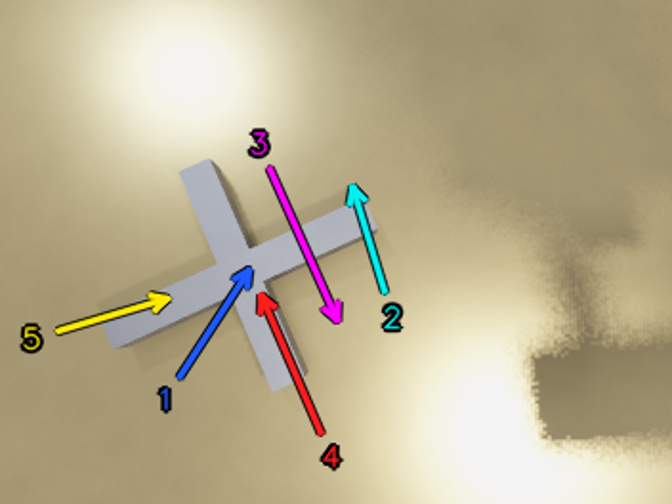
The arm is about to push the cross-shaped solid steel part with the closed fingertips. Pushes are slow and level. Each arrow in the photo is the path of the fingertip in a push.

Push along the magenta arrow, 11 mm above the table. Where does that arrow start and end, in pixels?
From (269, 168) to (337, 320)

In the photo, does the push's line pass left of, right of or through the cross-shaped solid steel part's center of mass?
Right of it

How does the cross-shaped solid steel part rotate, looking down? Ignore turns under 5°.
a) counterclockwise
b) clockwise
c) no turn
b
